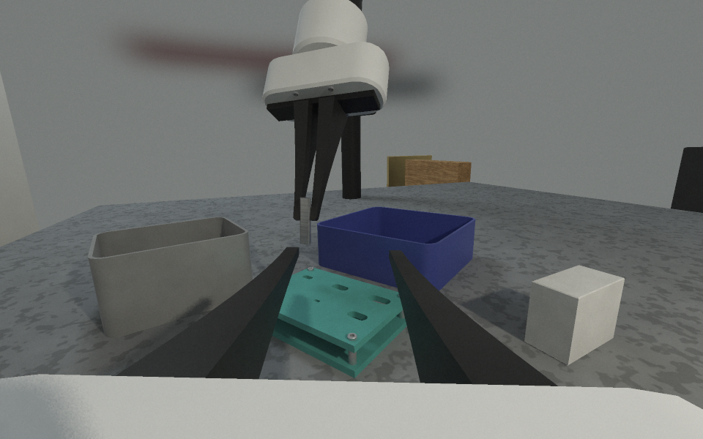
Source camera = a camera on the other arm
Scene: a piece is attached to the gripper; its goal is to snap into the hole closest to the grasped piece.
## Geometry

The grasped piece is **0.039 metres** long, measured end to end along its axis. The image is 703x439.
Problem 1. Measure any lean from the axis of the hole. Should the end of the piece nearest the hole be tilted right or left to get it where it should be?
right
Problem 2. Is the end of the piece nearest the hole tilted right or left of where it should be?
left
